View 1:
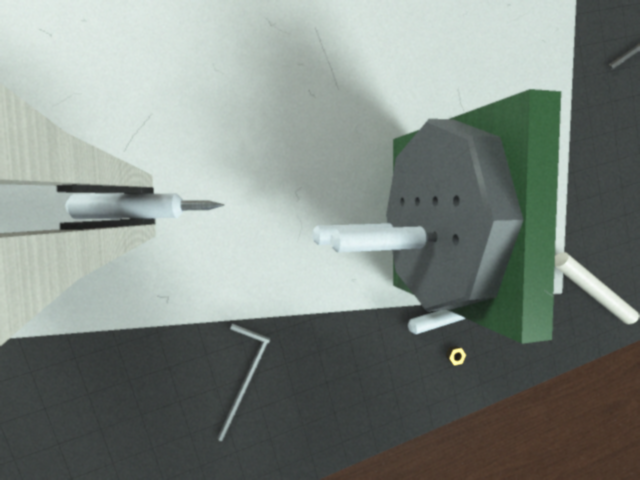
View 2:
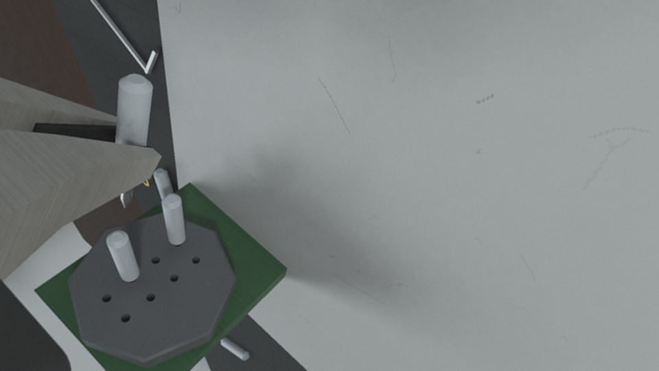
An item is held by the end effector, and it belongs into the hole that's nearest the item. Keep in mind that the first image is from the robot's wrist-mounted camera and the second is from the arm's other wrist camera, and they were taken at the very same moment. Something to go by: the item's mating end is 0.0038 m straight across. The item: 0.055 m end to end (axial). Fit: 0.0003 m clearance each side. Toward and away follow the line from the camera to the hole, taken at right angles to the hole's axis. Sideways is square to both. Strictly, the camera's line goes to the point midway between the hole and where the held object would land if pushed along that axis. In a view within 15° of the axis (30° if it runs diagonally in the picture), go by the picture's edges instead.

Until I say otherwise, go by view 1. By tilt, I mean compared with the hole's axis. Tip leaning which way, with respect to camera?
Toward the camera.
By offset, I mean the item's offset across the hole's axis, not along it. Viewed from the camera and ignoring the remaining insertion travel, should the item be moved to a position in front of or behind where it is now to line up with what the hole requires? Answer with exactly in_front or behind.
in_front
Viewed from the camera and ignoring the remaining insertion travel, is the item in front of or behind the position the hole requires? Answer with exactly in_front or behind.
behind
